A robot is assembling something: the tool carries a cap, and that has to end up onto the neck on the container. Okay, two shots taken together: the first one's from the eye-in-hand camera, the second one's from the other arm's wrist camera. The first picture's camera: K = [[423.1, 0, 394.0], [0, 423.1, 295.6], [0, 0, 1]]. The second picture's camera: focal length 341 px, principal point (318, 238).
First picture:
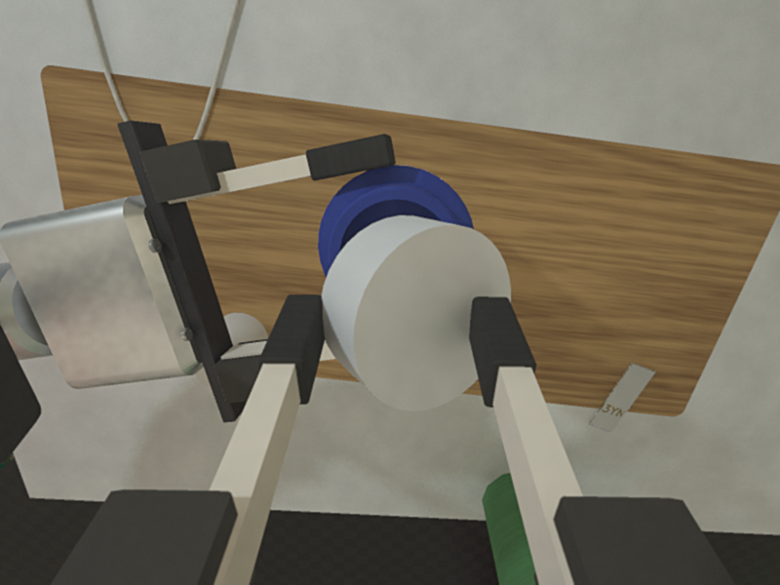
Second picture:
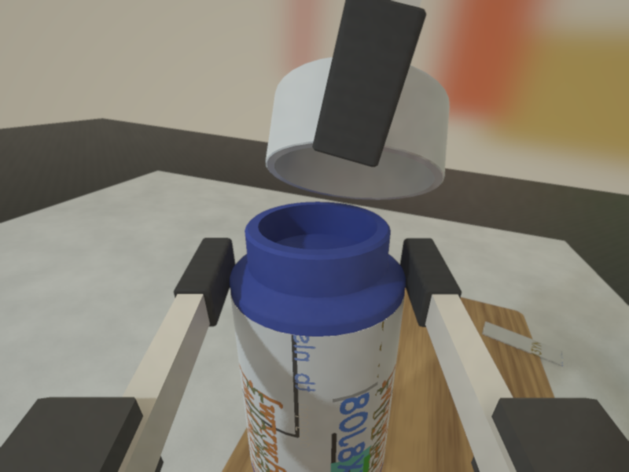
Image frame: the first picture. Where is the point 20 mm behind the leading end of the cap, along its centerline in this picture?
(440, 322)
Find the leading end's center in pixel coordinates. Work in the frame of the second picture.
(352, 177)
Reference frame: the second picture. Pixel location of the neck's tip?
(317, 223)
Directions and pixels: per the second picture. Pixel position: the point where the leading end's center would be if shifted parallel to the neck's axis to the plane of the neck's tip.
(350, 224)
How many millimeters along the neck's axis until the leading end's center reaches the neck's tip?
14.6 mm
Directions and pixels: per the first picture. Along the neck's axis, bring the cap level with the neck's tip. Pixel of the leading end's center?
(399, 286)
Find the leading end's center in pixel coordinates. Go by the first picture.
(399, 300)
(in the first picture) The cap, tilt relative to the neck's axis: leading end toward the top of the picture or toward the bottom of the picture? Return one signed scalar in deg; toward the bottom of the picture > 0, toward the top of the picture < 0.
-0.9
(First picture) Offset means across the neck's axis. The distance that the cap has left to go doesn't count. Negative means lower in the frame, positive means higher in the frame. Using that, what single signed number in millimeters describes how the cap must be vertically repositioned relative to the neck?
+9.9 mm
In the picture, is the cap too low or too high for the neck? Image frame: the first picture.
It's too low in the picture.
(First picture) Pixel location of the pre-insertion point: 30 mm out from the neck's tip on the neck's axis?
(395, 282)
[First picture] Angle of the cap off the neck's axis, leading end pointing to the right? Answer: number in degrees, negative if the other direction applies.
-31.9
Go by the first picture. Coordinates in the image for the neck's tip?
(396, 257)
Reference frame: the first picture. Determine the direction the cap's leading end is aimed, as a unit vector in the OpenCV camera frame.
[-0.52, -0.27, 0.81]
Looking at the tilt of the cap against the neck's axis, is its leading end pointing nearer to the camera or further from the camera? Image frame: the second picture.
nearer
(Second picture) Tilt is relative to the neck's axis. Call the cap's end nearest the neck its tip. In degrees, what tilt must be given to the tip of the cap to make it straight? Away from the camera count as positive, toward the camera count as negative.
+31.5°
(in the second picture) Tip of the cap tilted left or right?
Left
